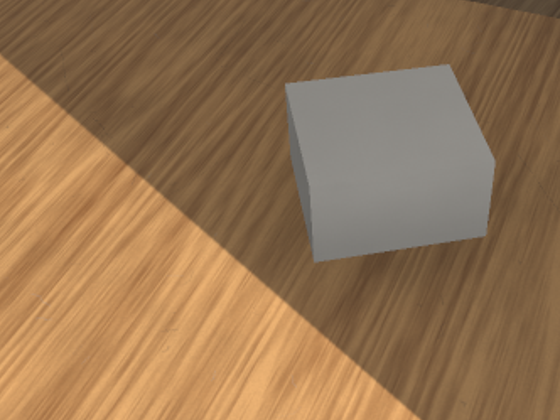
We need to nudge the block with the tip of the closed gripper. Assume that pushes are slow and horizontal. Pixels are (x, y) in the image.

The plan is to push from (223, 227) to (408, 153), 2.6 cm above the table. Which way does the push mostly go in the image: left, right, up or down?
right

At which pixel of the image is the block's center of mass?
(384, 159)

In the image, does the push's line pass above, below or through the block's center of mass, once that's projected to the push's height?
Below it

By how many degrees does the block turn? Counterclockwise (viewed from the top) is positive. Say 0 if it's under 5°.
35
